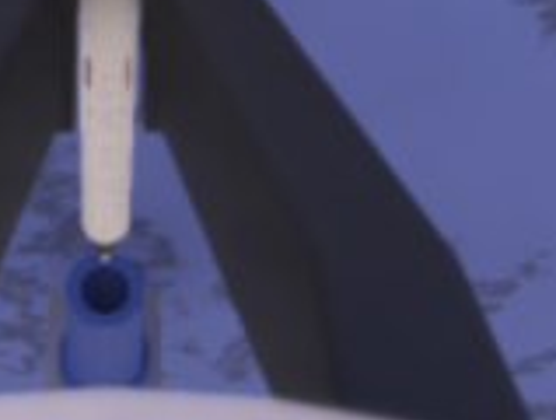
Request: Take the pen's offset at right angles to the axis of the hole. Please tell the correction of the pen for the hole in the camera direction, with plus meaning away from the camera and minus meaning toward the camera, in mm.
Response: +1 mm
